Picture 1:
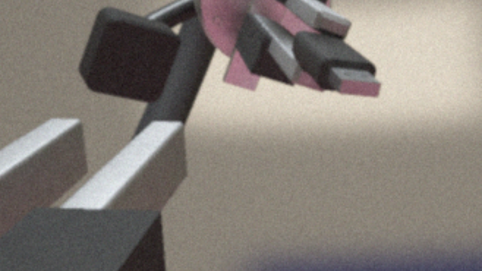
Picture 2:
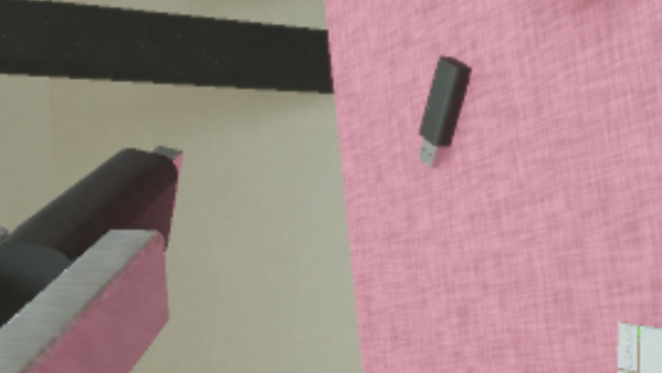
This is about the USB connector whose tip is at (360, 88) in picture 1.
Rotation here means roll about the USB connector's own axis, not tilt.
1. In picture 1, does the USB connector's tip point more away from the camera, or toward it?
Toward
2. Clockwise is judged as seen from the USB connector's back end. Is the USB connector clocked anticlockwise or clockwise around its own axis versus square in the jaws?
Clockwise
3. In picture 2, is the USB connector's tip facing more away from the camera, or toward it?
Away
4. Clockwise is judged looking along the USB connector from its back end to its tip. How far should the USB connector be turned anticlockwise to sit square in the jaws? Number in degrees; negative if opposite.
12
